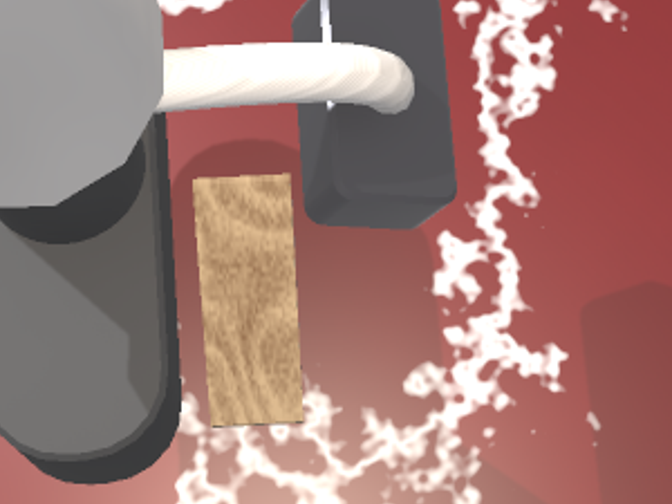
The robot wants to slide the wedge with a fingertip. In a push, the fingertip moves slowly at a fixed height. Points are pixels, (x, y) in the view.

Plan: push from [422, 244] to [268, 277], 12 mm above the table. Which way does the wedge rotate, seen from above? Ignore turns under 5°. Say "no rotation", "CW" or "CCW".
no rotation

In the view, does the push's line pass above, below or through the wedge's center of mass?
Through it

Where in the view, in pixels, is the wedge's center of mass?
[249, 279]

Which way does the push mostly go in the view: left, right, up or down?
left
